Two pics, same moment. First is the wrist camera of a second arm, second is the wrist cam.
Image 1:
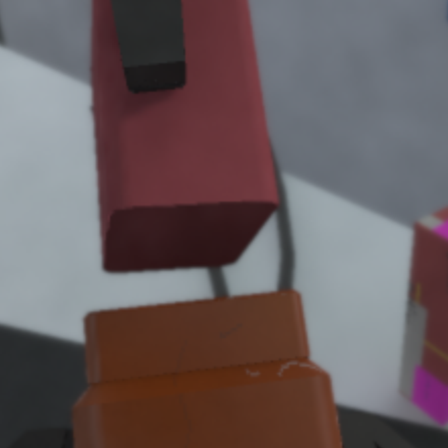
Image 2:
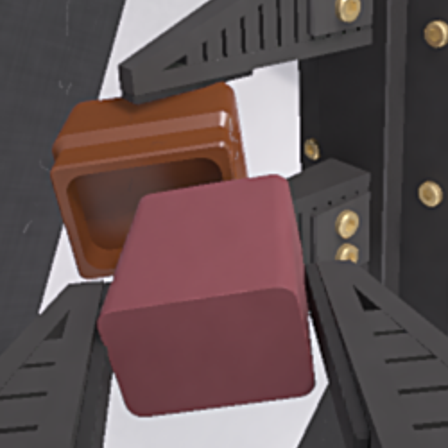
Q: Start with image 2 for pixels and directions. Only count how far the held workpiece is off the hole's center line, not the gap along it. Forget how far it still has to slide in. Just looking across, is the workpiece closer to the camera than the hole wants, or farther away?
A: closer
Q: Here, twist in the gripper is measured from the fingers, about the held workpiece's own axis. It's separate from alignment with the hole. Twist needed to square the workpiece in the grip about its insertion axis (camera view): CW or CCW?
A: CW
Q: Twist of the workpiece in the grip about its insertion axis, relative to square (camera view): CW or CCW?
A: CCW
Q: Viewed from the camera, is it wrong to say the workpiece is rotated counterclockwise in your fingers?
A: No
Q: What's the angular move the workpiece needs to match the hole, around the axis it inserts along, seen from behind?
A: 3 degrees clockwise
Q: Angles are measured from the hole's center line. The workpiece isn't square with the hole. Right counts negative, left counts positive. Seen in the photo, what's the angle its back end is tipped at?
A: 4°
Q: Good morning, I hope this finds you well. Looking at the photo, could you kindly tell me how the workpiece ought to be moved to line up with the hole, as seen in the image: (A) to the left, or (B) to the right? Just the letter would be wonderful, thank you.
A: A
